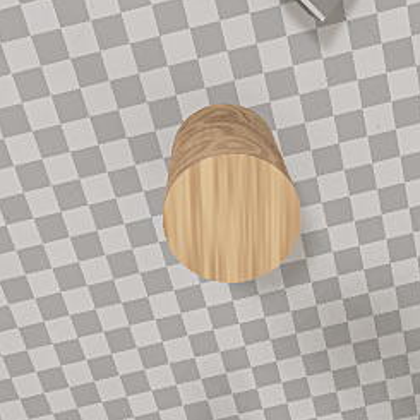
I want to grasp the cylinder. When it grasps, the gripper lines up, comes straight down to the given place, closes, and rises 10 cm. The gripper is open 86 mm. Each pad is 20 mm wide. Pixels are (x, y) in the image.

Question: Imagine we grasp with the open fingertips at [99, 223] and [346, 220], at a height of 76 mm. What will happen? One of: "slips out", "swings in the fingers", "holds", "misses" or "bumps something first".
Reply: holds
